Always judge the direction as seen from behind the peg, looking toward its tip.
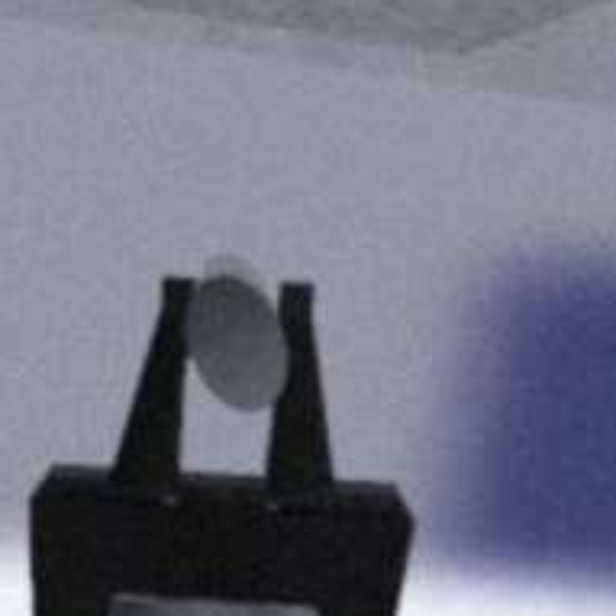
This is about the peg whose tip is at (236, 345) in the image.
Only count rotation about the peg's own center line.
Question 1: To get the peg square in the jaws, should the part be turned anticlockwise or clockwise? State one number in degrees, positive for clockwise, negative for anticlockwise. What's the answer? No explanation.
-30.3
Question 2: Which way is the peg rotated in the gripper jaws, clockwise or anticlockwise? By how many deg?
30.3° clockwise
